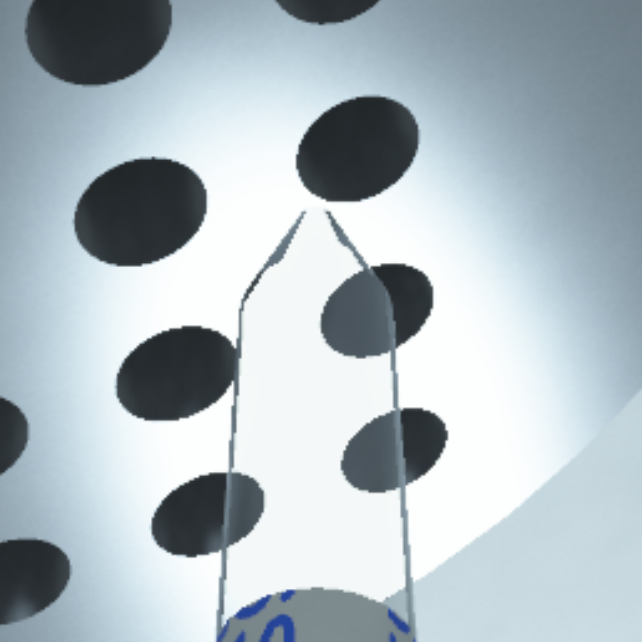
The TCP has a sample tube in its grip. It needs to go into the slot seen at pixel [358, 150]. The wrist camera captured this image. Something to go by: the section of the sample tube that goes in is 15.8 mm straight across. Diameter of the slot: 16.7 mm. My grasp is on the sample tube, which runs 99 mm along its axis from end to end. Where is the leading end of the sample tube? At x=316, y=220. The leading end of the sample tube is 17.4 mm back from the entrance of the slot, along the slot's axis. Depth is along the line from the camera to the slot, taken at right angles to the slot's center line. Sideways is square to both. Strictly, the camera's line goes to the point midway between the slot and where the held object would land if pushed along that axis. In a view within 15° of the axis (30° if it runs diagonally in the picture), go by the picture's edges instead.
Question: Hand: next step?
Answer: Tilt the sample tube's tail end 15 degrees to the right and 6 degrees away from the viewer, pivoting on its tip. Shift the sample tube 0.008 m to the right and 0.009 m away from the viewer. Then push it straight in.
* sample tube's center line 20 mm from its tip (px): x=315, y=359
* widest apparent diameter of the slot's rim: 130 px
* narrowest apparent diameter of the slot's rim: 98 px
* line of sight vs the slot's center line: 42 degrees
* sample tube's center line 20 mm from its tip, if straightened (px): x=373, y=354
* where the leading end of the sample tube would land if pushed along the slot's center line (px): x=276, y=127
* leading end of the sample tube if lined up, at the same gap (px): x=404, y=242
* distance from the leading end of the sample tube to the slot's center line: 0.012 m
